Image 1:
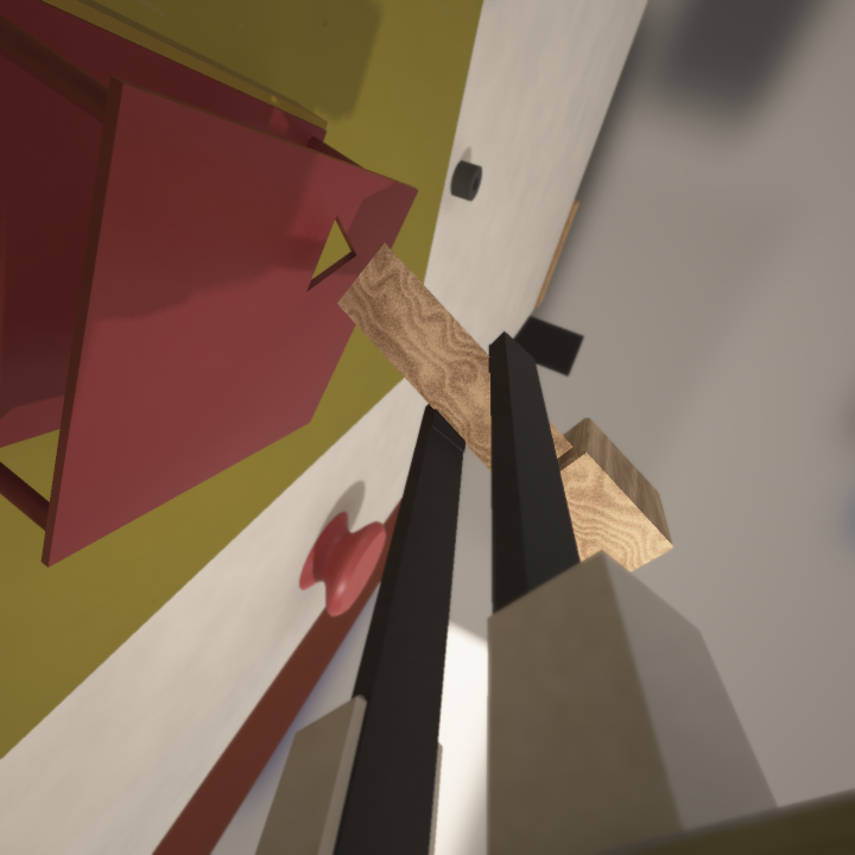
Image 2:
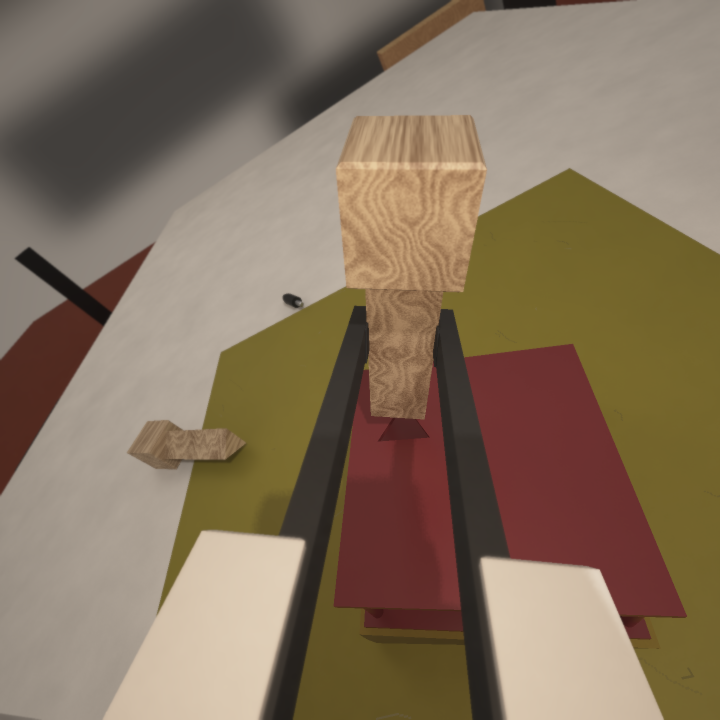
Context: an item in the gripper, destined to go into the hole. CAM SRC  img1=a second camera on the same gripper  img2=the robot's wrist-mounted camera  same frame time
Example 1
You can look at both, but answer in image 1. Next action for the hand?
Swing the item's rear end 13° toward the top of the picture and 3° toward the viewer, pivoting on its tip. Move the item 1.3 mm toward the bottom of the picture and 3.9 mm toward the viewer. Then push it straight in.

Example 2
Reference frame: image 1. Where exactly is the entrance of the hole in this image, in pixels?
[334, 255]

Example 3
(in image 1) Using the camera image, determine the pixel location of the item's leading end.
[370, 274]

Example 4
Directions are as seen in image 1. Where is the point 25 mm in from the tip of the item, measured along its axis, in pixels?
[428, 336]

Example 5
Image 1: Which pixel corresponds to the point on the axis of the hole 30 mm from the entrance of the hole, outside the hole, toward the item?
[418, 312]

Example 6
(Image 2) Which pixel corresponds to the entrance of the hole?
[403, 426]

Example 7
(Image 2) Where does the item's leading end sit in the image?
[398, 404]

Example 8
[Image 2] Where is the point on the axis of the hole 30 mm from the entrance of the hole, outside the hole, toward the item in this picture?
[388, 385]

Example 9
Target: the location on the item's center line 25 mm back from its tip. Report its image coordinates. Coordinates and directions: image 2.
[400, 368]

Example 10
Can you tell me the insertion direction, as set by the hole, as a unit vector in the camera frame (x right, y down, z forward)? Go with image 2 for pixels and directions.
[0.27, 0.67, 0.69]

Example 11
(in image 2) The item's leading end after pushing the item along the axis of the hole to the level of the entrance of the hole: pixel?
[403, 418]

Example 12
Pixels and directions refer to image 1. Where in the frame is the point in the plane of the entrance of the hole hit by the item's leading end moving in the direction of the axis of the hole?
[341, 254]

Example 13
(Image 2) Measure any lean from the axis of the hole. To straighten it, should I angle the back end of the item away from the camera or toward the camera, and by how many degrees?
Away from the camera, 5 degrees

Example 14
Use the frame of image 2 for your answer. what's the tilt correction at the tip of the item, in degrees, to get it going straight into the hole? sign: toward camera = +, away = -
+5°
